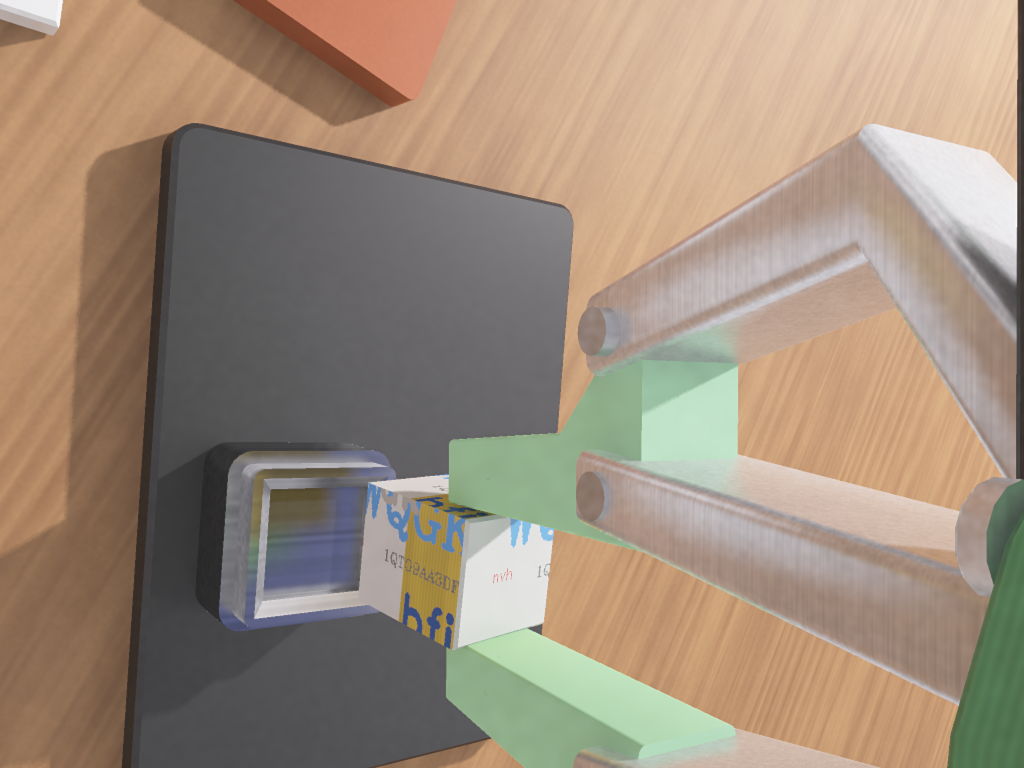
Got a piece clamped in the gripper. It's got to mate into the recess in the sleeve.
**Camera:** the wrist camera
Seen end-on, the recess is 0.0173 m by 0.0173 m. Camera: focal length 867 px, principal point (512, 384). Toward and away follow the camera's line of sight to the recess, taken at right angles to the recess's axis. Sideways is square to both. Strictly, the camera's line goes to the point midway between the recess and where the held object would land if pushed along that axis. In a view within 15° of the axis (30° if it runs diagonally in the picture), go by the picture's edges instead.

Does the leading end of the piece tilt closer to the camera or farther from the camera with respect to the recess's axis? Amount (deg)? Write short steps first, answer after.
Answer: Leading end at (408, 532)
20 mm back along its center line: (505, 573)
If it were straight, that would be at (488, 564)
The difference has a component of 20.2 px farther from the camera
At about 6.06 px/mm, that's 20.2 / 6.06 = 3.3 mm
Its rear end leans asin(3.3 / 20) = 9° that way, so its leading end points closer to the camera
Final answer: 9° closer

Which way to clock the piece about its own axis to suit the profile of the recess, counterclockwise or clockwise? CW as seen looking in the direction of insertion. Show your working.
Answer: Across its leading end, its midline runs from (403, 585) to (413, 480)
Matched to the recess, that would run from (402, 585) to (414, 479)
So it's rolled about 2° counterclockwise
Final answer: Clockwise

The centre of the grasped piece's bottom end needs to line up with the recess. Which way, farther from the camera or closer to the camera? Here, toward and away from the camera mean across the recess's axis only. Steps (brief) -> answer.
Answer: Leading end at (408, 532), recess at (324, 544)
Gap along the axis ≈ 17.2 mm
Pushed straight in, it lands at (354, 511)
Its miss has a component of 12.6 px farther from the camera
Scale that way ≈ 5.52 px/mm
Offset = 12.6 / 5.52 = 2.3 mm
Final answer: Closer

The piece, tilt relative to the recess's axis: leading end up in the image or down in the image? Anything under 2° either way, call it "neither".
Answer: neither

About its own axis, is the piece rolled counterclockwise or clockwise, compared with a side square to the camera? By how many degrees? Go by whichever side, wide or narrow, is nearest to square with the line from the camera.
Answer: 24° counterclockwise

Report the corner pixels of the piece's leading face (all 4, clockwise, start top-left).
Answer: (368, 484), (453, 475), (444, 576), (359, 594)

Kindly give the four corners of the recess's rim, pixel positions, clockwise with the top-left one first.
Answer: (275, 491), (377, 488), (369, 593), (267, 604)

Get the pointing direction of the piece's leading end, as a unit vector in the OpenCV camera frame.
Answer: [-0.71, -0.15, 0.69]

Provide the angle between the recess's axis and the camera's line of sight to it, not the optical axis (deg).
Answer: 29
